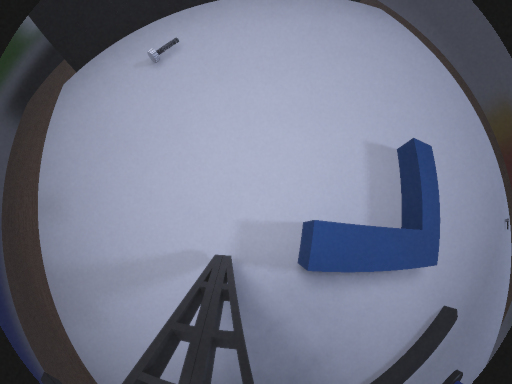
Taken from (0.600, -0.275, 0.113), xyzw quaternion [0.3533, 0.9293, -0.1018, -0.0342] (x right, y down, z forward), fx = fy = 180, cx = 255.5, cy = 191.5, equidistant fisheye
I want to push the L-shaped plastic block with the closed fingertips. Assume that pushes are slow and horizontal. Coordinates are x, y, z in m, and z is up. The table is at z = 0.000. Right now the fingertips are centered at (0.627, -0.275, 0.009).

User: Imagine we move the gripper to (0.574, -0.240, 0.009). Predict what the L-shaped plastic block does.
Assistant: It slides along with almost no turn.
